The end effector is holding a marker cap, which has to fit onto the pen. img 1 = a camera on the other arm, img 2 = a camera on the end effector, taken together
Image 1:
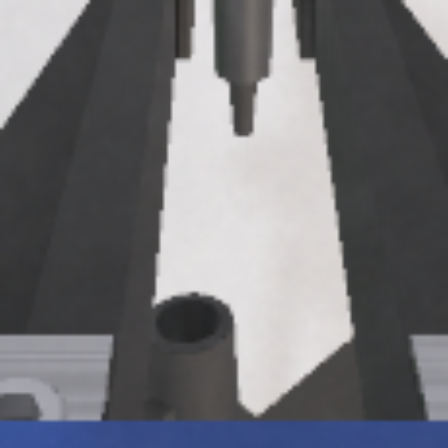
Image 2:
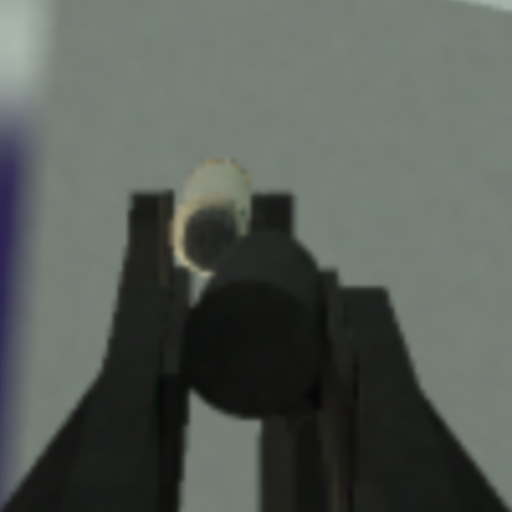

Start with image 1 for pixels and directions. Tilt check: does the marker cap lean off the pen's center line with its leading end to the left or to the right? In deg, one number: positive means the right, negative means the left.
-3
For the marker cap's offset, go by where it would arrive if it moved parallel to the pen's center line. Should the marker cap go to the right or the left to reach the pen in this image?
The right
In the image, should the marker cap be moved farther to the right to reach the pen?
Yes
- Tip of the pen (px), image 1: (242, 132)
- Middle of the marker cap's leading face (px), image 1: (188, 321)
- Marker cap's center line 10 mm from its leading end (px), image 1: (192, 381)
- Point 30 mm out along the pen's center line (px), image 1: (242, 319)
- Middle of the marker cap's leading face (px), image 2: (266, 284)
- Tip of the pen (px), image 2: (208, 253)
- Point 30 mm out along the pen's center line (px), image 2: (202, 284)
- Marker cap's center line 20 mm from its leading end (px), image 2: (260, 311)
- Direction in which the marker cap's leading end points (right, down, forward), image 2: [0.05, 0.00, 1.00]
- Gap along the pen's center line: 30 mm
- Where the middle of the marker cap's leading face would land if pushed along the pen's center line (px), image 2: (263, 252)
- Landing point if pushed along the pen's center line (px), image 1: (187, 131)
